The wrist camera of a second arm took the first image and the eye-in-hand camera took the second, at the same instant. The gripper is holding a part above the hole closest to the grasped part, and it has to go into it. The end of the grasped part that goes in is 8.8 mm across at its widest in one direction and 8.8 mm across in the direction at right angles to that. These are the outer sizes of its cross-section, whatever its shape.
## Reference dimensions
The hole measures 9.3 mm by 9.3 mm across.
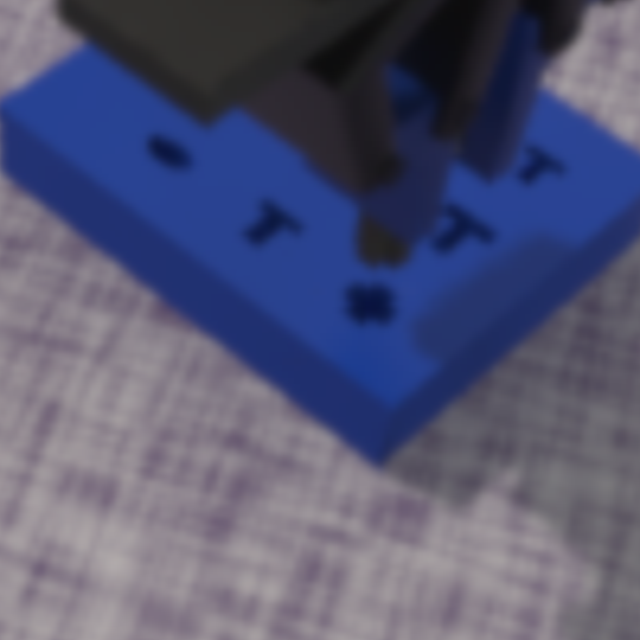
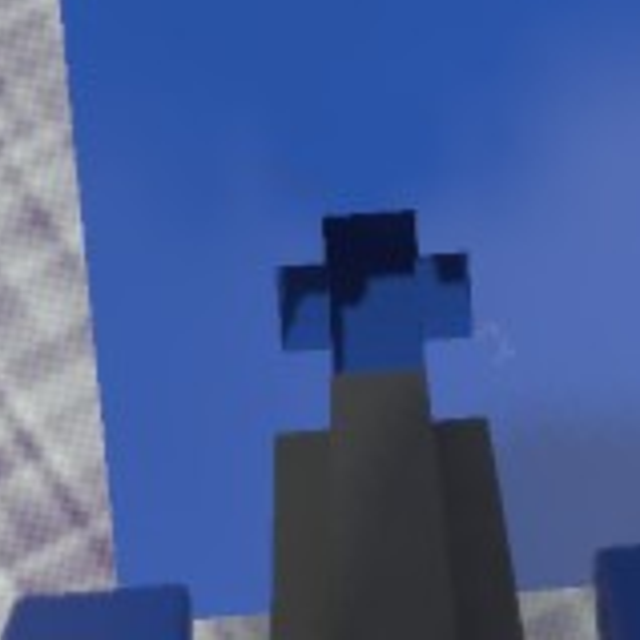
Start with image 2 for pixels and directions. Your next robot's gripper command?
It's lined up and straight, so push it straight in.
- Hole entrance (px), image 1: (370, 303)
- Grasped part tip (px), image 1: (381, 251)
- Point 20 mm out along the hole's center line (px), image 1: (388, 220)
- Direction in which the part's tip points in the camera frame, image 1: [-0.06, 0.55, 0.83]
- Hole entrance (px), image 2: (374, 302)
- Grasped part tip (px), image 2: (384, 462)
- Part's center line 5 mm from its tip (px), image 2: (389, 538)
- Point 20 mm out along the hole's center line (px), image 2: (394, 570)
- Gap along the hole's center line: 12.9 mm
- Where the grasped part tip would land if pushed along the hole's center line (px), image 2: (372, 303)
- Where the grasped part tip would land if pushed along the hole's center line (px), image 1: (370, 303)
